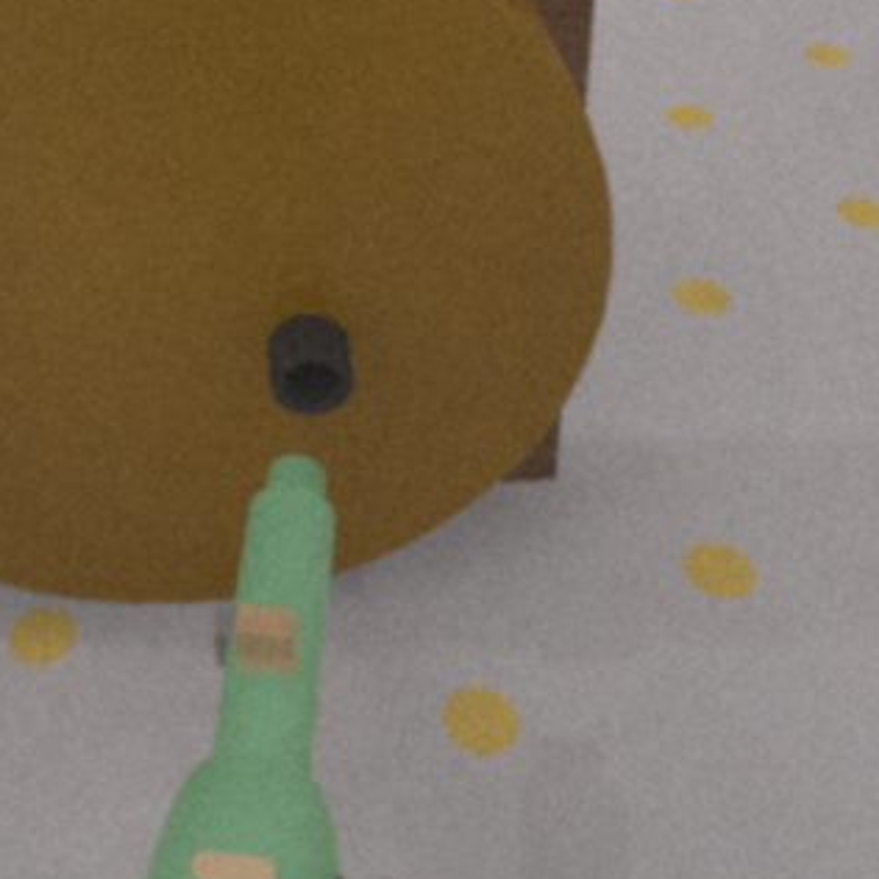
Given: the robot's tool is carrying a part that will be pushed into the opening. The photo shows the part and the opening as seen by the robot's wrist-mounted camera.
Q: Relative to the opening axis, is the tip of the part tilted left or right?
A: right

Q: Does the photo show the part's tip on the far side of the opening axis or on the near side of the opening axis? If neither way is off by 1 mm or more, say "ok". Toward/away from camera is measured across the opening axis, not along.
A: far side

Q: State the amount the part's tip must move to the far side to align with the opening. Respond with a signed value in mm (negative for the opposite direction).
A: -3.0

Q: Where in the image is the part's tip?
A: (297, 473)

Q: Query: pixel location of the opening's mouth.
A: (312, 384)

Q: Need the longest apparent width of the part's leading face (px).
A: 56 px

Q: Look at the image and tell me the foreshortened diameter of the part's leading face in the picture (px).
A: 38 px

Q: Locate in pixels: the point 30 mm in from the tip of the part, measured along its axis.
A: (261, 754)

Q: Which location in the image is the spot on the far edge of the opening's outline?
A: (313, 405)

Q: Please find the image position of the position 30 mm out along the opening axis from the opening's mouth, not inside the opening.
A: (336, 626)

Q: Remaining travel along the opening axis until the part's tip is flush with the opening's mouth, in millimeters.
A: 9.4 mm

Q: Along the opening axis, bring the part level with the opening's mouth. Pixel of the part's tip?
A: (291, 407)
